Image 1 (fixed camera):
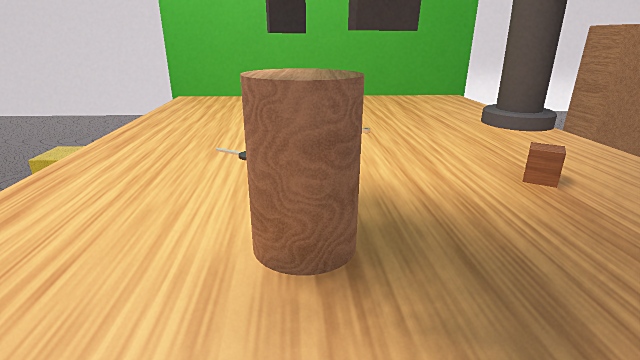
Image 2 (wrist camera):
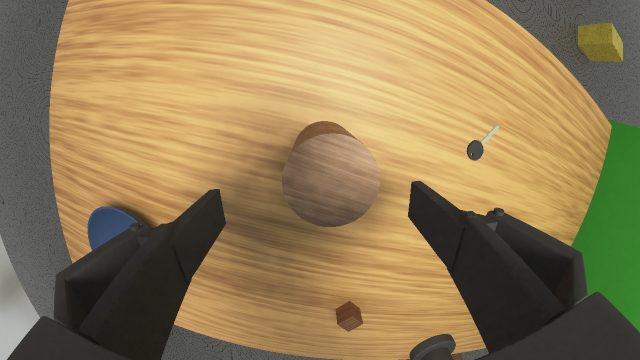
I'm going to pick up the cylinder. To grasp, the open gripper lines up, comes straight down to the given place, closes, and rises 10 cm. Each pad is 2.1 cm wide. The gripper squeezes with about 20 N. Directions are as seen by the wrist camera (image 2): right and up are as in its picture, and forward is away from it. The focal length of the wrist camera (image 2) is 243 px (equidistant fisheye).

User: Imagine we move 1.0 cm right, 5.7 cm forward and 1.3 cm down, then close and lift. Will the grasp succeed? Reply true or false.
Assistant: false
